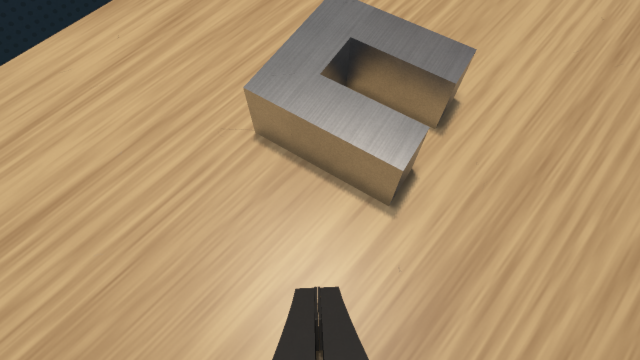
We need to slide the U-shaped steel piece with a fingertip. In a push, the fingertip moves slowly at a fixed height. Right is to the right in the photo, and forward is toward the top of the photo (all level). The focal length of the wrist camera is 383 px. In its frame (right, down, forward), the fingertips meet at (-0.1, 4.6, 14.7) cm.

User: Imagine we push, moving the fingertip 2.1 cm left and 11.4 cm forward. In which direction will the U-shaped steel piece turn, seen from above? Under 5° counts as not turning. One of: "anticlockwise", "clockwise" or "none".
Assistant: clockwise

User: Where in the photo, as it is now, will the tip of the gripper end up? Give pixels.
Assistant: (278, 74)

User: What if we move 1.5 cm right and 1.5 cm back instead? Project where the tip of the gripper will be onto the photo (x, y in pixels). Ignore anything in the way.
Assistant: (359, 344)
